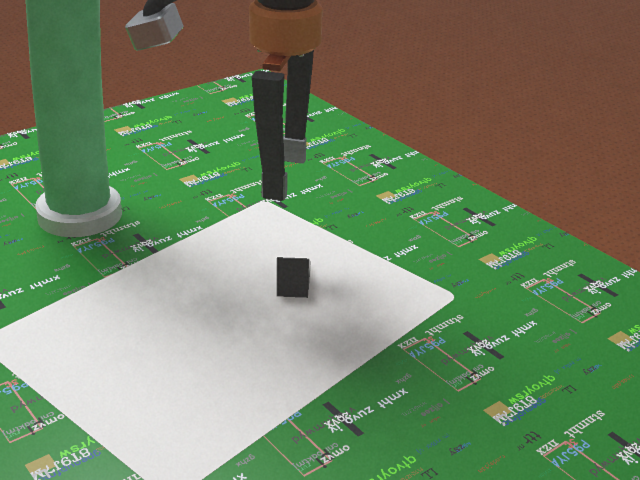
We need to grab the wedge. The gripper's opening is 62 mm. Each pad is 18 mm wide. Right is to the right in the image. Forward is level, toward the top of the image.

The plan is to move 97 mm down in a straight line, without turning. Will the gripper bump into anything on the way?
No.
